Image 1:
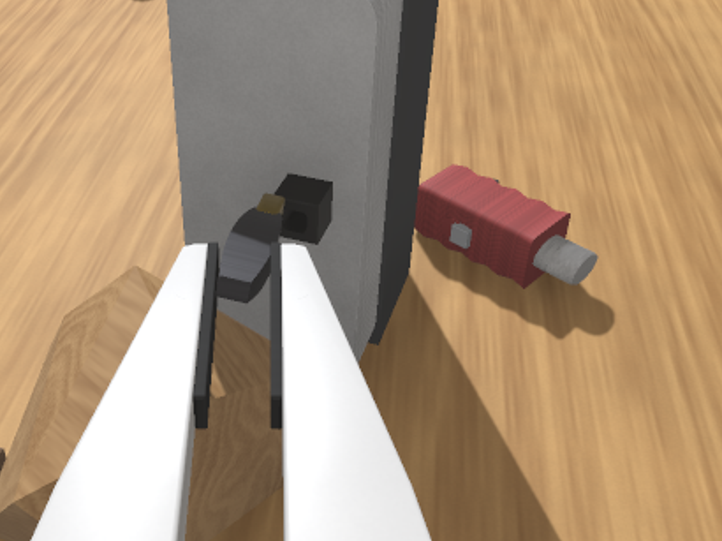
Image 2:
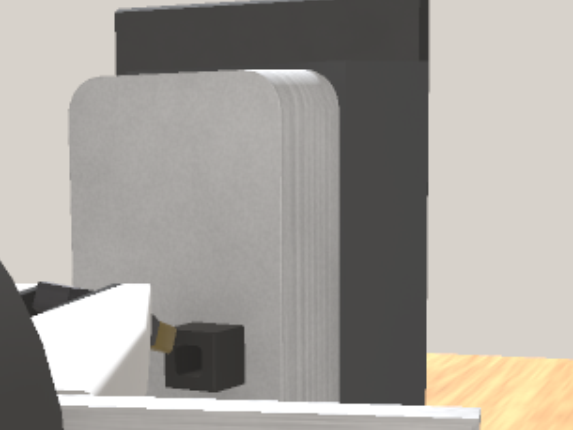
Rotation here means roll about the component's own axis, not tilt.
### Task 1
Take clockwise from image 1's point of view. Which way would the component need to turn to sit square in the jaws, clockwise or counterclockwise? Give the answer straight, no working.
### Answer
counterclockwise
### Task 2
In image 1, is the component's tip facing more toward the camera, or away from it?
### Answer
away
